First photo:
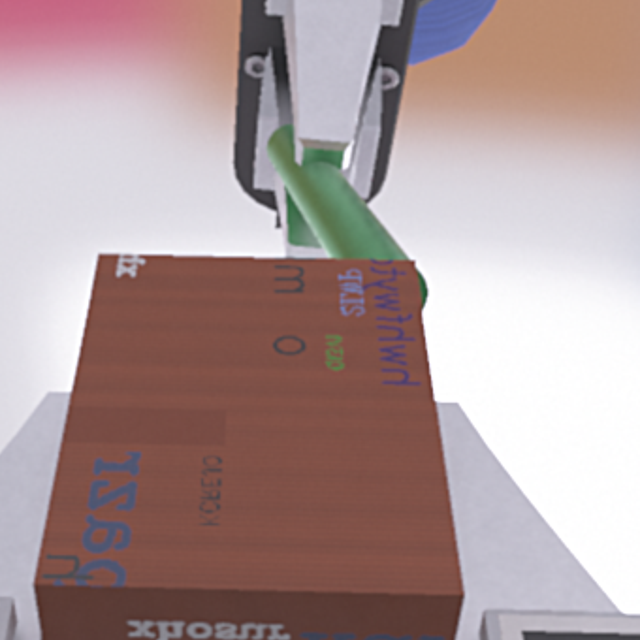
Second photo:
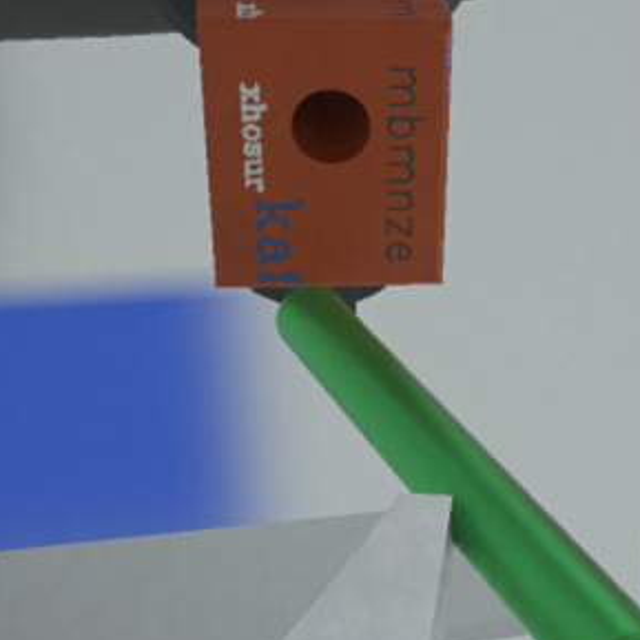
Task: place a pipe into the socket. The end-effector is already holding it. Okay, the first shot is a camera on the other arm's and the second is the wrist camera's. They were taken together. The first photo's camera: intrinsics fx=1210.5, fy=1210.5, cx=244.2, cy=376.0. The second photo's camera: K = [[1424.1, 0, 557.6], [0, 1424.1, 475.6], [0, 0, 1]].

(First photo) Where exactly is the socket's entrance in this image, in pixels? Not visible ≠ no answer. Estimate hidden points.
(214, 352)
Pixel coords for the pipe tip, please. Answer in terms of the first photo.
(394, 296)
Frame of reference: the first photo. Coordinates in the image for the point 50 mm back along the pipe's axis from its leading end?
(313, 180)
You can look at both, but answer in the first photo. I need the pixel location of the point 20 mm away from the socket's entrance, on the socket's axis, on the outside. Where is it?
(221, 245)
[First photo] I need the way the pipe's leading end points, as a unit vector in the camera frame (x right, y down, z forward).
[0.13, 0.40, -0.91]
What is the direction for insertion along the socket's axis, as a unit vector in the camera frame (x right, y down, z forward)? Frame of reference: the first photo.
[-0.02, 0.65, -0.76]
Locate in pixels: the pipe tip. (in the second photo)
(309, 317)
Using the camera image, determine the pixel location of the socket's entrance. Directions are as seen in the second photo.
(331, 127)
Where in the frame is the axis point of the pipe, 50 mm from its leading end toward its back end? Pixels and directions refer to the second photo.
(505, 534)
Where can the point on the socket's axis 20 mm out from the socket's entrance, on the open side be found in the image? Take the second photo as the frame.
(341, 214)
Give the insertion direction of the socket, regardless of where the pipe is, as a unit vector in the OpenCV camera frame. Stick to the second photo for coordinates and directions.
[-0.17, -0.61, 0.77]
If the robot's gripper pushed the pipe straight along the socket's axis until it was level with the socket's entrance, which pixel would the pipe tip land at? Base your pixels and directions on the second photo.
(307, 286)
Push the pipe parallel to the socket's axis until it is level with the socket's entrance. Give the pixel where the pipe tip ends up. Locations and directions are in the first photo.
(399, 335)
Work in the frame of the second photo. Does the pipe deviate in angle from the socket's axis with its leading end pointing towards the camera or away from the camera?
Away
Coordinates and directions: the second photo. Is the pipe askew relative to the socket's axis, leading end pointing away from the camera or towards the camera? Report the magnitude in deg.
Away, 7°
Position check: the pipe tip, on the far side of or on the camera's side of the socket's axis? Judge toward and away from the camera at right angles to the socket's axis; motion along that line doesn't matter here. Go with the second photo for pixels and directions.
Far side
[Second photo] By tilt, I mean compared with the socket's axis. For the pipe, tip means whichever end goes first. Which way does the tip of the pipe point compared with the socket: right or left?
Left
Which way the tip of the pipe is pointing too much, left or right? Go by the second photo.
It points too much to the left.
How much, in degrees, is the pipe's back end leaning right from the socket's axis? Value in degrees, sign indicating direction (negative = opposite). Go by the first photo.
-9
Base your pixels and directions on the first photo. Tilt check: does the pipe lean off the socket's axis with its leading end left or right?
Right
